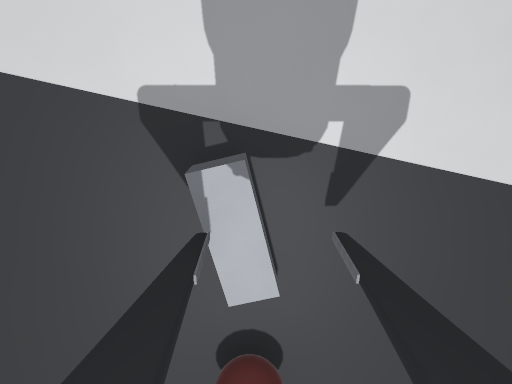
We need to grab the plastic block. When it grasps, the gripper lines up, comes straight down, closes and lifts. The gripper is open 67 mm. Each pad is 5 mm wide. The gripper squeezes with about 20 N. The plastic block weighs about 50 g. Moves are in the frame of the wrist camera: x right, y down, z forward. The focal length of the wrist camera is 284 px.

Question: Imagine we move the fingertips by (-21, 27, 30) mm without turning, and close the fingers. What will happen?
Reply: It's held firmly, and lifts cleanly.

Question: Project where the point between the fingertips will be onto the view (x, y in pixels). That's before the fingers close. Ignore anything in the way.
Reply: (237, 269)

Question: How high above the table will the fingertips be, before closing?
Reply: 4 mm
